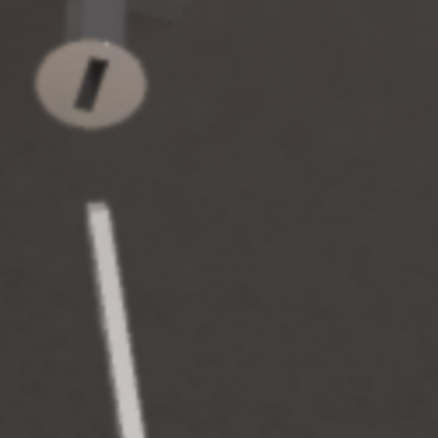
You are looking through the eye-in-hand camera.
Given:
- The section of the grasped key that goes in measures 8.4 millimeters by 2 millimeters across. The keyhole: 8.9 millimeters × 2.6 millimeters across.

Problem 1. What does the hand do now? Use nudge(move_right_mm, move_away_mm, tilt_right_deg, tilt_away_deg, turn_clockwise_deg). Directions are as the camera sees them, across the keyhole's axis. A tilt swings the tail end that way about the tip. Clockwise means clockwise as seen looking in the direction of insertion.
nudge(-1.2, 0.6, -9, -17, 15)
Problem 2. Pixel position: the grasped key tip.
(95, 208)
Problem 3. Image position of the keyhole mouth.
(91, 84)
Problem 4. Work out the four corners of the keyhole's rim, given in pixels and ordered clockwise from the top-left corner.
(90, 56), (109, 60), (91, 112), (72, 108)
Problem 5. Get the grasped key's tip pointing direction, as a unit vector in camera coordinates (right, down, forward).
[-0.16, -0.78, 0.61]
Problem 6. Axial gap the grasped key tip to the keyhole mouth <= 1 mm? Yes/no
No
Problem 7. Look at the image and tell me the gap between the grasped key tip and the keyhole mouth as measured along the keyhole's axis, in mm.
25 mm
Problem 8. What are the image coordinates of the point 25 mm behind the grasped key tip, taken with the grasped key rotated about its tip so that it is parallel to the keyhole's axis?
(89, 368)
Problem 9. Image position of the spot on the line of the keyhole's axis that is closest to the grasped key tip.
(85, 212)
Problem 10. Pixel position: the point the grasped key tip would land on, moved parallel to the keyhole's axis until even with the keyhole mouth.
(99, 81)
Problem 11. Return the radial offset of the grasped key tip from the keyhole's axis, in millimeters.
1 mm
